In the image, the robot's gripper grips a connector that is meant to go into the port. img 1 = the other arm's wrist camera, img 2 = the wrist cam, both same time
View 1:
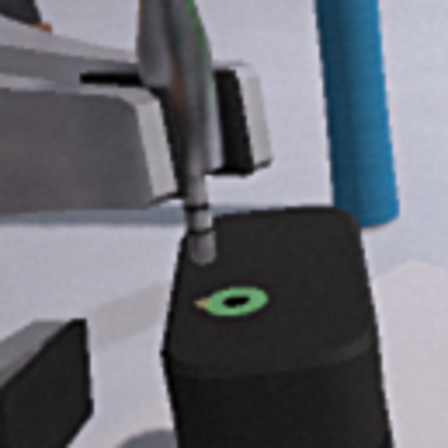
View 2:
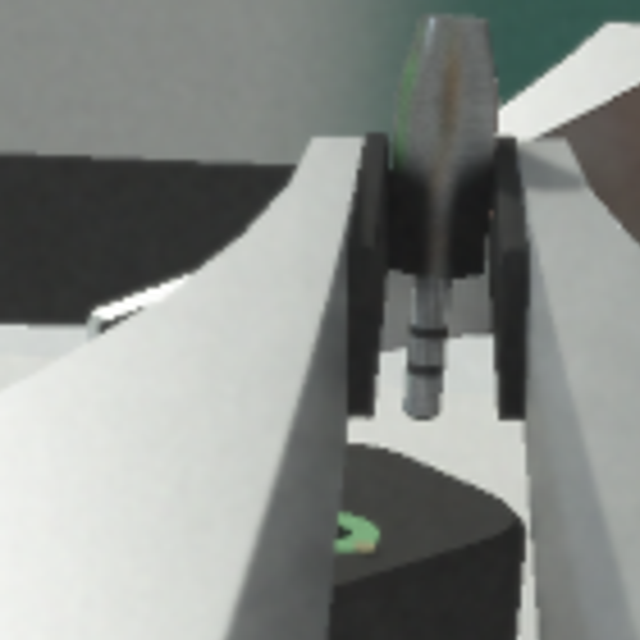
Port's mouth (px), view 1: (235, 301)
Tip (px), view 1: (204, 259)
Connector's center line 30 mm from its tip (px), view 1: (172, 41)
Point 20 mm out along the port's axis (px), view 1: (215, 172)
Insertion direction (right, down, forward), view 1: [0.06, 0.88, 0.46]
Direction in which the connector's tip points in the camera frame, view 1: [0.04, 0.87, 0.48]
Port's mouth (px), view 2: (328, 531)
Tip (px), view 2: (421, 416)
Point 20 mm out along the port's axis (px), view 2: (344, 318)
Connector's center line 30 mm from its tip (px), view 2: (448, 90)
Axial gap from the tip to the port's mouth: 10 mm
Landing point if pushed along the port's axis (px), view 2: (412, 523)
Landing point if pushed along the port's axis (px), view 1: (215, 326)
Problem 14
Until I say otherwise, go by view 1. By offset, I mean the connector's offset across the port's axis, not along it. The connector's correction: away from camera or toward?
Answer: Away from the camera.
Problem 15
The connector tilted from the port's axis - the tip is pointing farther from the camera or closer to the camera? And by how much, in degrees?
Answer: Farther, 1.5 degrees
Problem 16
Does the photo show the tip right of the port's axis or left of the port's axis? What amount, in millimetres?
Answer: Left, 3 mm
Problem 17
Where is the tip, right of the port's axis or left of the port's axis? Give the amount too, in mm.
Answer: Left, 3 mm
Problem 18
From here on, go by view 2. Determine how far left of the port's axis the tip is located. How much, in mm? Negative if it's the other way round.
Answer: -8
